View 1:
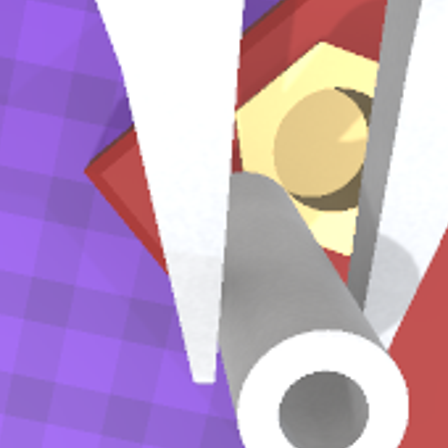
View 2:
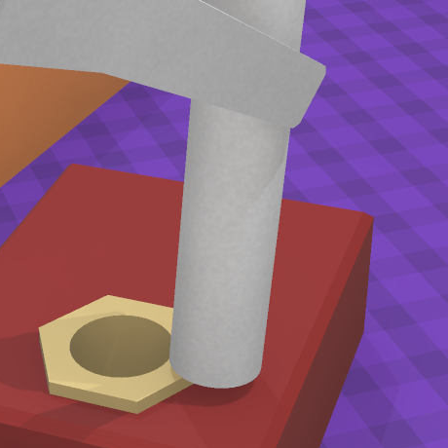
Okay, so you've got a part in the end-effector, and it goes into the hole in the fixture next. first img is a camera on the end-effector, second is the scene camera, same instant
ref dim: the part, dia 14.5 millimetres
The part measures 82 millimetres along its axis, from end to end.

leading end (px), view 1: [243, 223]
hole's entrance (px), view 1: [335, 150]
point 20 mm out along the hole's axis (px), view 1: [356, 159]
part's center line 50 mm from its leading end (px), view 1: [282, 317]
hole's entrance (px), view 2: [121, 345]
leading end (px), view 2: [215, 361]
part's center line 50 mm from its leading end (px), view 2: [245, 64]
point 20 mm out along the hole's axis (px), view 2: [119, 240]
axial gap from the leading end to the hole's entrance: 0.8 mm
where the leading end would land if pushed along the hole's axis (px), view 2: [215, 365]
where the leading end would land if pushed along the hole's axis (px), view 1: [243, 223]
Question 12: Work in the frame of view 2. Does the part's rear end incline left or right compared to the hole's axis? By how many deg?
right, 4 degrees
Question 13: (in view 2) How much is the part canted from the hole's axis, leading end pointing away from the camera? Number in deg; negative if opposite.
-4
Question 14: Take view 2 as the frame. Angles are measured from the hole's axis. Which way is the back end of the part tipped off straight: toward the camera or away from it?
The back end is tipped away from the camera.
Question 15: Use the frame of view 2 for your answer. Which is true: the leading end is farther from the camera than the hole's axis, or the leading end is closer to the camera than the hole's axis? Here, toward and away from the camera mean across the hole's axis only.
closer
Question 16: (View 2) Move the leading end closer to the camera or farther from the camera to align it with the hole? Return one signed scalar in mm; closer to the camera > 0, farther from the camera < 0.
-5.3
